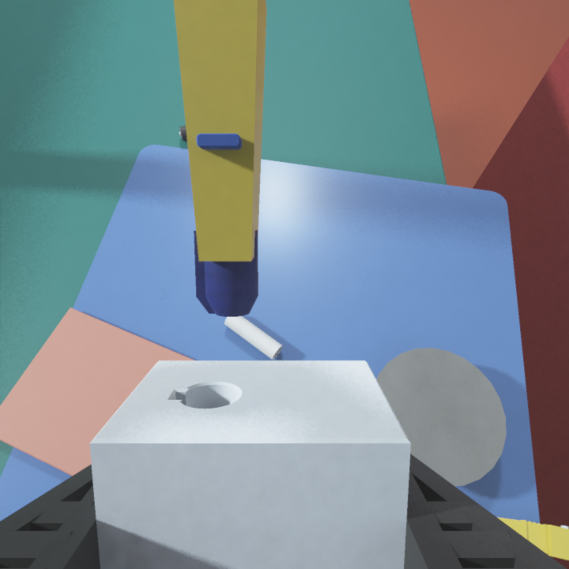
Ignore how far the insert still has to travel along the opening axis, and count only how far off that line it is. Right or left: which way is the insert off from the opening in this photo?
It's off to the right.
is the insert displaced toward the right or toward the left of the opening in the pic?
toward the right
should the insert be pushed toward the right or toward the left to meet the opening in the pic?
toward the left
